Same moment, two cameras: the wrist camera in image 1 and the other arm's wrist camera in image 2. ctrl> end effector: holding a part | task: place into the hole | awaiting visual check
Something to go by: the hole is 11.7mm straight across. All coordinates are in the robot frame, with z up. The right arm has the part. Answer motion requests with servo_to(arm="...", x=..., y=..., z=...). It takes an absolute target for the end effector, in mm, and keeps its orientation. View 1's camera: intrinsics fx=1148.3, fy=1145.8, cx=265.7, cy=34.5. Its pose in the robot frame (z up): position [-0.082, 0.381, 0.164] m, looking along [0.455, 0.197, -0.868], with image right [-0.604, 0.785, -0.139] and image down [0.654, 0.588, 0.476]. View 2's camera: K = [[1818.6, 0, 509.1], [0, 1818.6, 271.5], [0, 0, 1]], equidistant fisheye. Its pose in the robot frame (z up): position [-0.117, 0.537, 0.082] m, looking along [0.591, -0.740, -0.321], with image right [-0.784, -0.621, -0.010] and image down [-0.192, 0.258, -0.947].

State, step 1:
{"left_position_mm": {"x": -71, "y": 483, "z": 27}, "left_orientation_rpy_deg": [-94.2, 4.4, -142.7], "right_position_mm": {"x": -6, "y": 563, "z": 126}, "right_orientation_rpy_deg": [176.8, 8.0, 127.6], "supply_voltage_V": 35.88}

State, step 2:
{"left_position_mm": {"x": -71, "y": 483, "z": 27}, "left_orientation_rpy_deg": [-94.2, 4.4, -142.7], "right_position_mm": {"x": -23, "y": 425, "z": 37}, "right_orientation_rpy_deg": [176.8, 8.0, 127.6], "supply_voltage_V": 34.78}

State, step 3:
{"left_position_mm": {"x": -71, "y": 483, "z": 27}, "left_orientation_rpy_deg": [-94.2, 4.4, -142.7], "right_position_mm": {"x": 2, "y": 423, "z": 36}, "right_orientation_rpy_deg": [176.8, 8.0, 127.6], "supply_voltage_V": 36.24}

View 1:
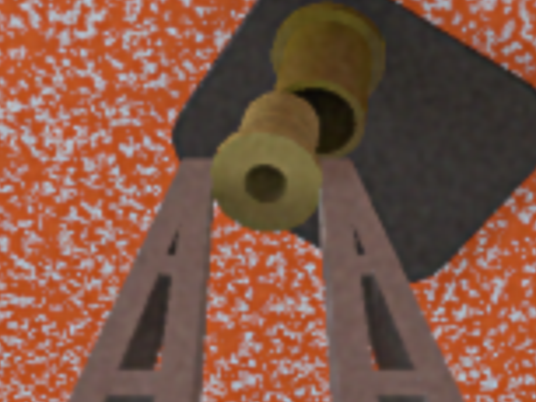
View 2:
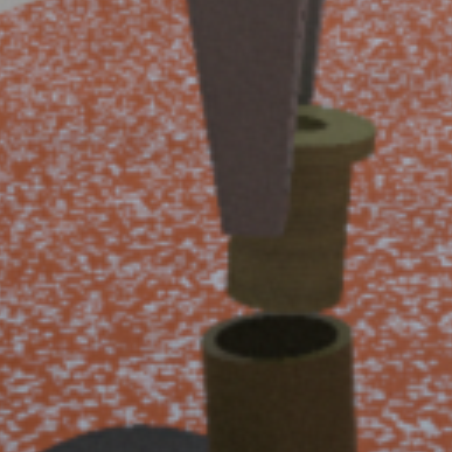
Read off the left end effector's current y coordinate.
483

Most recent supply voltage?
36.24 V

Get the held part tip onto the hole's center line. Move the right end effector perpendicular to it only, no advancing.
servo_to(arm="right", x=-1, y=427, z=36)
